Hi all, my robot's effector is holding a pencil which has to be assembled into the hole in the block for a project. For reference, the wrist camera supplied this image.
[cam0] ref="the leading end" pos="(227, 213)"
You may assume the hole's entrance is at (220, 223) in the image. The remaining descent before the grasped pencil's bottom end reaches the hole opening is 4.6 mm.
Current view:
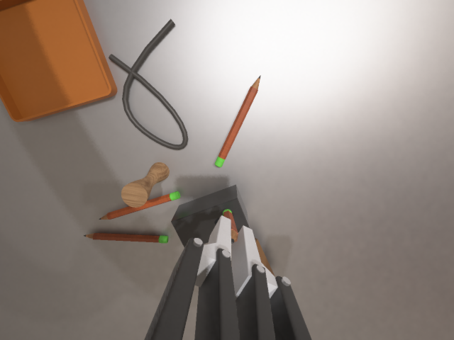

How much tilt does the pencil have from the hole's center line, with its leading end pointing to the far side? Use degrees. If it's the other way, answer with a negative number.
+18.6
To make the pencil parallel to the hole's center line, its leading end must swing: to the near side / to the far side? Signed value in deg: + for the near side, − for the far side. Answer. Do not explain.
+18.6
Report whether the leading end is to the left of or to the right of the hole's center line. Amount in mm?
right, 7.5 mm
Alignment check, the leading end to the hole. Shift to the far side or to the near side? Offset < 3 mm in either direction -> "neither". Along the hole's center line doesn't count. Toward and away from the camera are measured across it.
far side
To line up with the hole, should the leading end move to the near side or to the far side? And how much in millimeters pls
far side, 15.8 mm
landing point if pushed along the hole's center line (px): (227, 211)
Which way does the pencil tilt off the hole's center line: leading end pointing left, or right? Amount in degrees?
left, 0.9°
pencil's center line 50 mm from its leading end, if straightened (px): (227, 238)
